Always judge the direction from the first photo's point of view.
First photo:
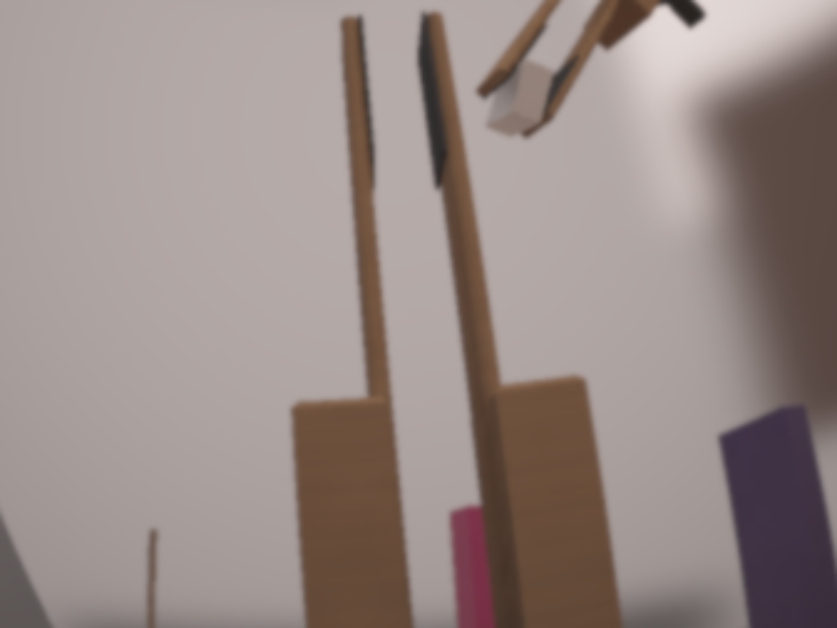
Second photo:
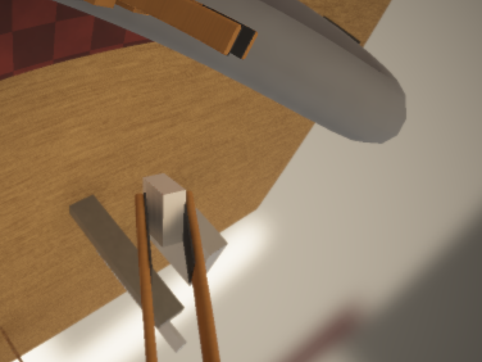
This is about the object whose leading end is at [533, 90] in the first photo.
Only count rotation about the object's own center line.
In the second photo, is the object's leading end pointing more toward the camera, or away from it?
Toward
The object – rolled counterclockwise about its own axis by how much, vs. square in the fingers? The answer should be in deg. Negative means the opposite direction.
23
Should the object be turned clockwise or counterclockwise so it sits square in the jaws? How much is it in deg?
Clockwise, 23°
